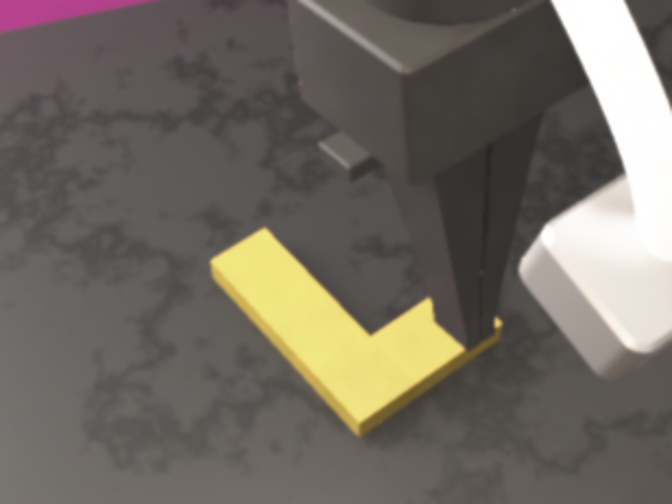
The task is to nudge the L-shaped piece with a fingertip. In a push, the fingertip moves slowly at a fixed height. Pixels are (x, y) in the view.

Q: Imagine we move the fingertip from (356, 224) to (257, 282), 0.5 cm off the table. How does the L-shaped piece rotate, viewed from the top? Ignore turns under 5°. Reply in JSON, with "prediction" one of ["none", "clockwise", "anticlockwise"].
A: {"prediction": "anticlockwise"}
